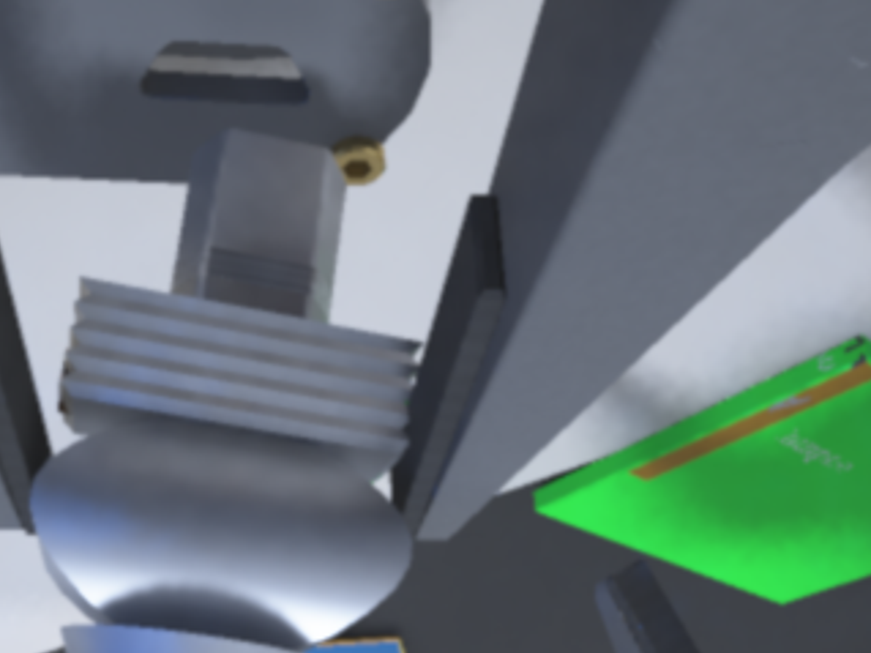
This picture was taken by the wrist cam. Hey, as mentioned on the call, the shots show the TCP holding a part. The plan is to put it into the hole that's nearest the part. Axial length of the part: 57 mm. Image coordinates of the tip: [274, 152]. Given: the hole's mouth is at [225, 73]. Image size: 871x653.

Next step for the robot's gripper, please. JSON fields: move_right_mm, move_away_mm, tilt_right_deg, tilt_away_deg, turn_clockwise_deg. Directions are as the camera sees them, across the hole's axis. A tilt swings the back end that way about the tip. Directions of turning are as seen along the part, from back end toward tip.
{"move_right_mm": -4.6, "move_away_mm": -0.3, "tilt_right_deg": 7, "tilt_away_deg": -11, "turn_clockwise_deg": -6}
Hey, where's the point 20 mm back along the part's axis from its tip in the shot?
[243, 359]
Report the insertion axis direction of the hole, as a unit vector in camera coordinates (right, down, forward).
[-0.02, -0.91, 0.42]
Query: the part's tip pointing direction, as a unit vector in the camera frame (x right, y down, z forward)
[0.12, -0.96, 0.24]
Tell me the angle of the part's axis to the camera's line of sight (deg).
59
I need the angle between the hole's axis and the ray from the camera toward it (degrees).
45
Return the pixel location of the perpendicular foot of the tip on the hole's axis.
[223, 148]
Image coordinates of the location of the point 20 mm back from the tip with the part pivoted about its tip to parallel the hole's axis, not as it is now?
[274, 340]
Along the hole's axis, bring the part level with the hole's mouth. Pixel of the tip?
[274, 77]
